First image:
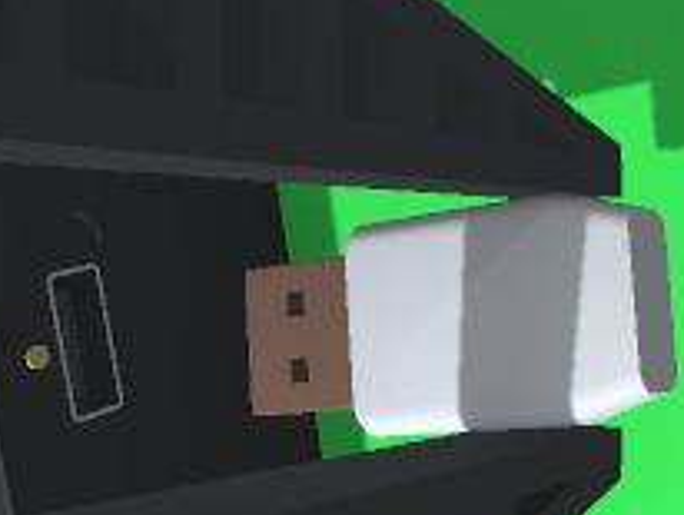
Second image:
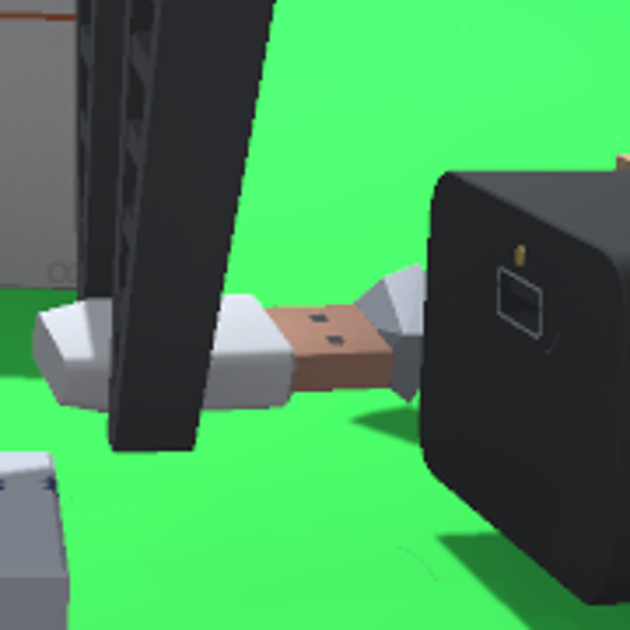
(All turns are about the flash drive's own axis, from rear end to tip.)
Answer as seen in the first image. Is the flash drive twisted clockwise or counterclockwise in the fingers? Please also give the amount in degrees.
clockwise, 2.4°

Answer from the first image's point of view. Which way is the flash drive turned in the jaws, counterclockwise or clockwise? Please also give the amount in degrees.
clockwise, 2.4°
